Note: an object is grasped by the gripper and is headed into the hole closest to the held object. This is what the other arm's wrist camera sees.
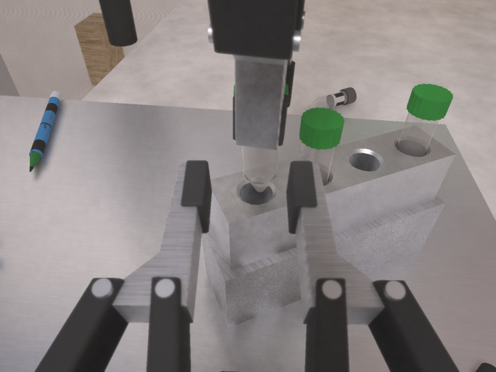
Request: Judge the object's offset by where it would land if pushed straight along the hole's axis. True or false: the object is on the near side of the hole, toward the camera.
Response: True
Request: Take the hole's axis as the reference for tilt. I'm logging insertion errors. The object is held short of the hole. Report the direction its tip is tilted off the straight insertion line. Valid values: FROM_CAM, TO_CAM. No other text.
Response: FROM_CAM
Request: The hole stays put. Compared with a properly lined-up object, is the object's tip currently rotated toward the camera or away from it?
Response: The tip is rotated 11° away from the camera.
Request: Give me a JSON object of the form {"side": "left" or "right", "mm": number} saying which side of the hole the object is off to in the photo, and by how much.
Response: {"side": "right", "mm": 1.9}
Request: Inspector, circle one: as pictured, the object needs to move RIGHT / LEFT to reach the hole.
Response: Left
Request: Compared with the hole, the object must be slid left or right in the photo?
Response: Left
